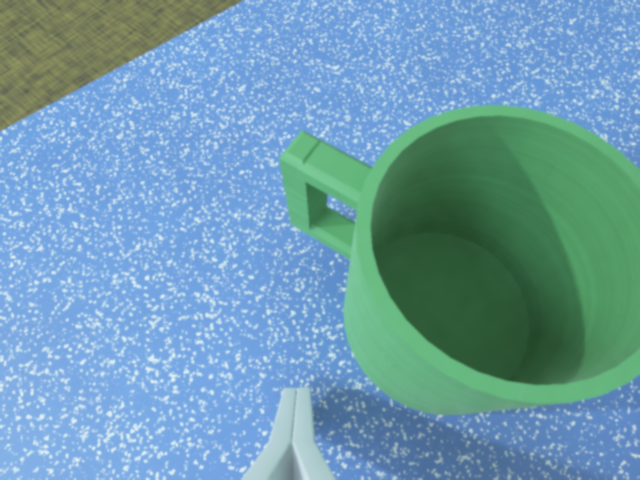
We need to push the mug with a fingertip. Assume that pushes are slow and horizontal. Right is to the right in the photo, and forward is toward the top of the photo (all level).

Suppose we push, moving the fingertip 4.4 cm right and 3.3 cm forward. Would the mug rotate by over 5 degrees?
No.

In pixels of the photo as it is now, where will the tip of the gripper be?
(415, 313)

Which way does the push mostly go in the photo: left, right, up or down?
right

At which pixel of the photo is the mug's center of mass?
(444, 280)

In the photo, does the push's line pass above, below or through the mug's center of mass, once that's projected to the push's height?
Through it
